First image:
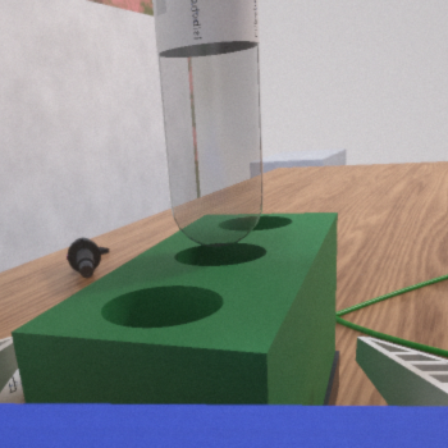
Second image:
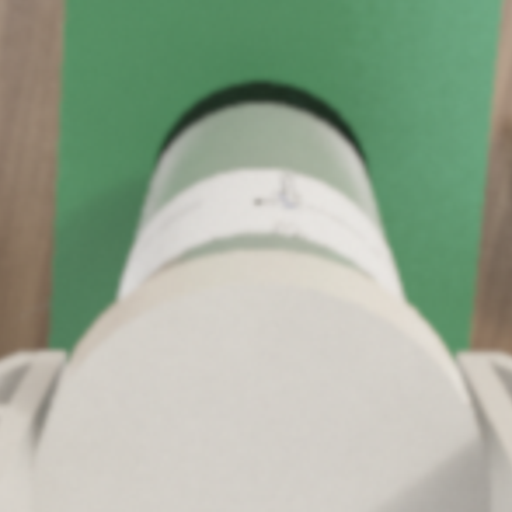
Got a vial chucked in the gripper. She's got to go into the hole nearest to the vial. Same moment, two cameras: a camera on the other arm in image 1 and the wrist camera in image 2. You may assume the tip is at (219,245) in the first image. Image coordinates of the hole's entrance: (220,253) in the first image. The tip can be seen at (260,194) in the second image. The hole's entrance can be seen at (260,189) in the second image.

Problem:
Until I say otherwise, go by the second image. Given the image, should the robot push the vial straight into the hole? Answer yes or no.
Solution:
Yes. It's lined up and straight, so slide it straight in.
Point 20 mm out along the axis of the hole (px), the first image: (216,186)
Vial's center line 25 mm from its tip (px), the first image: (214,159)
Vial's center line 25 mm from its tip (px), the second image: (260,239)
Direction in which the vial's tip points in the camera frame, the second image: [0.04, -0.22, 0.97]
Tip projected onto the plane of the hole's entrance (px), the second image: (260,190)
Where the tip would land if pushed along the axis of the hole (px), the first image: (219,253)
